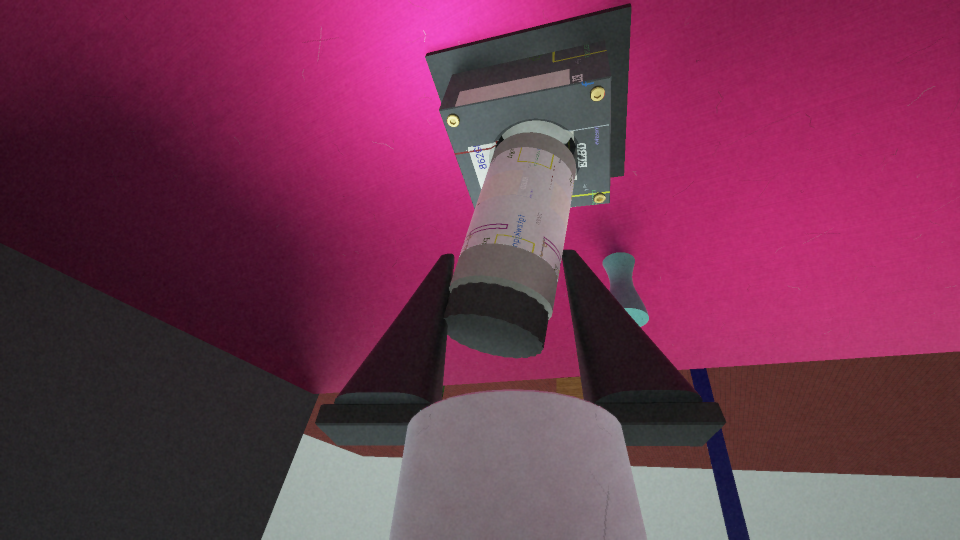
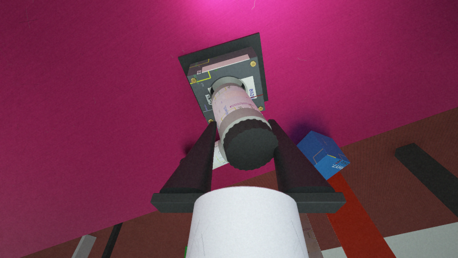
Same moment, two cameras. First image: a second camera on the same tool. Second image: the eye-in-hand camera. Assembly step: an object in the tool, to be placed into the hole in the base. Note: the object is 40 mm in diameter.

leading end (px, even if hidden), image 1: [533, 164]
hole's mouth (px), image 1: [534, 161]
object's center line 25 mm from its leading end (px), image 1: [524, 203]
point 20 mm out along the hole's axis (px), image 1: [532, 188]
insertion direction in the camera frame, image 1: [0.13, -0.79, 0.60]
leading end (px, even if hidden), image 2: [228, 99]
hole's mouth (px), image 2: [228, 94]
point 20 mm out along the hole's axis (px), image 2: [229, 104]
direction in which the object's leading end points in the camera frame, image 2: [-0.19, -0.54, 0.82]
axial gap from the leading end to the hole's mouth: 6.3 mm
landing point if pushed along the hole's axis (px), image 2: [228, 96]
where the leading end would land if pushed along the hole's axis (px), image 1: [534, 157]
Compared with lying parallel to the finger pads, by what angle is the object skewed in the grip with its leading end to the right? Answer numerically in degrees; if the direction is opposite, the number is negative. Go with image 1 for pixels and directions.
13
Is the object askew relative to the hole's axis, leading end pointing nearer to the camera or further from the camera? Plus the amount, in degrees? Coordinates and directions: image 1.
nearer, 7°
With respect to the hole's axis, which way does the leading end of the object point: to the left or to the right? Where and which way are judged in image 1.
right
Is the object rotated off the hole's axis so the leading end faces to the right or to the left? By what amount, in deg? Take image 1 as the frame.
right, 7°
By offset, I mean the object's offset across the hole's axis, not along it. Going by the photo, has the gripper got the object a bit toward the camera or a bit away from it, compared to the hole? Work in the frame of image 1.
A bit toward the camera, 2.7 mm.
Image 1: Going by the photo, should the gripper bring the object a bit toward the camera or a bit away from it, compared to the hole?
A bit away from the camera, 2.7 mm.
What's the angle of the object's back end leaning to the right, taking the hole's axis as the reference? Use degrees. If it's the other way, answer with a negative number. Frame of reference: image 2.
8
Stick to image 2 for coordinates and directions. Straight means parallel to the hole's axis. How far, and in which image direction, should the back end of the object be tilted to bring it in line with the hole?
8° to the left
